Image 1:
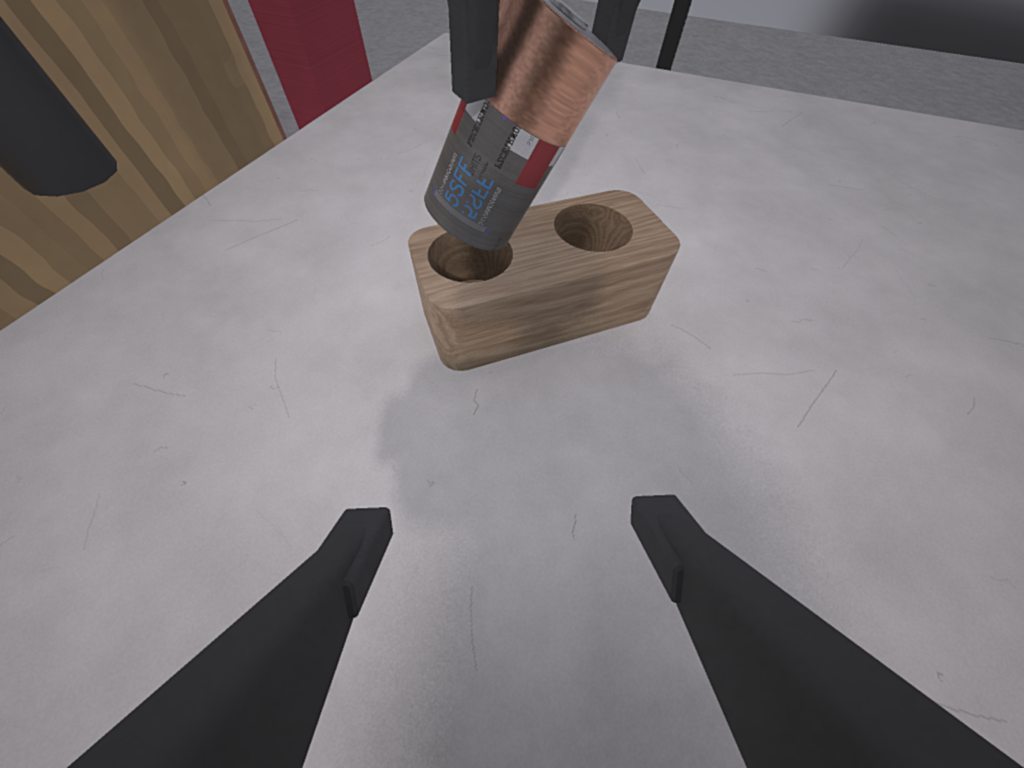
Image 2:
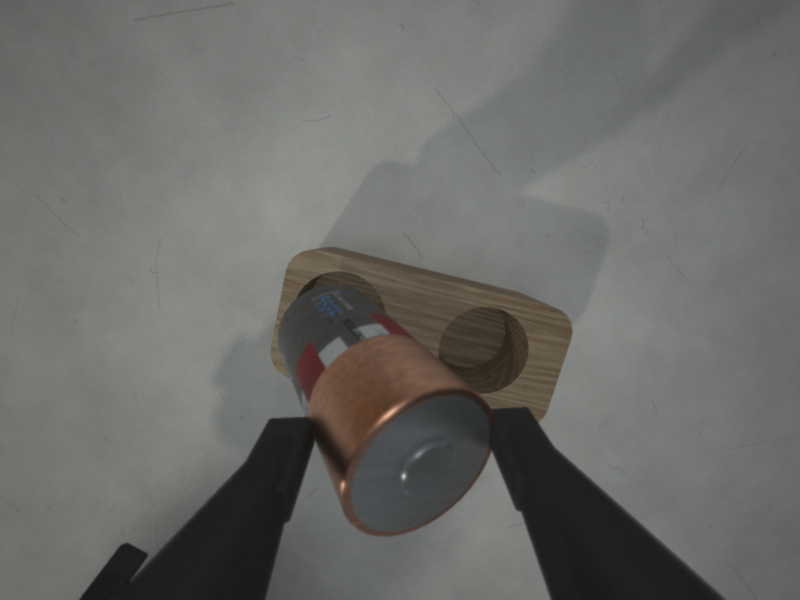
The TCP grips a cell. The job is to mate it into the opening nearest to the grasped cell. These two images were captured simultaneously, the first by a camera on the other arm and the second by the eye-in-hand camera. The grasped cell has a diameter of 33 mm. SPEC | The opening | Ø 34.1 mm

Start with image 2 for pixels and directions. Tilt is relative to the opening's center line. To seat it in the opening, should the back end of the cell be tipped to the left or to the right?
left

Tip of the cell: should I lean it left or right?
Right.

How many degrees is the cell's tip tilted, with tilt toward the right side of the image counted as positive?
-26°

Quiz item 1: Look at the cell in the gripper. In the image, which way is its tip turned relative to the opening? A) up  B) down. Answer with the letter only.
A

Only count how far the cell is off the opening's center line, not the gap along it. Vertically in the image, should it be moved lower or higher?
Higher

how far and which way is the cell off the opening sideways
1 mm left

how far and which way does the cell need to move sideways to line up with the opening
1 mm right
